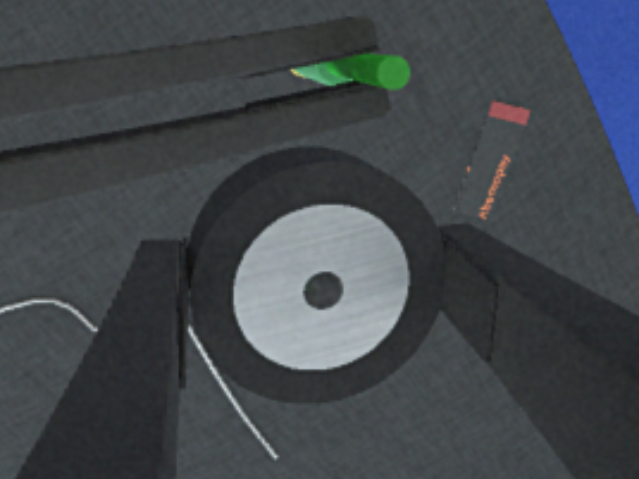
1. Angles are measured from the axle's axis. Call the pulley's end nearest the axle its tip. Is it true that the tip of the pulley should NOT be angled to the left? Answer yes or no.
yes
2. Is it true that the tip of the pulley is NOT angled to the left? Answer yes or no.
no
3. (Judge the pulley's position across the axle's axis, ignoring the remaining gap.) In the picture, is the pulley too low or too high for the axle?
It's too low in the picture.
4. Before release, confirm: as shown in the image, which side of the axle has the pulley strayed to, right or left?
Left
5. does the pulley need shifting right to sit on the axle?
yes
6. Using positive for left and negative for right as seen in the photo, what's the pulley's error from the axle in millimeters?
+13.7 mm
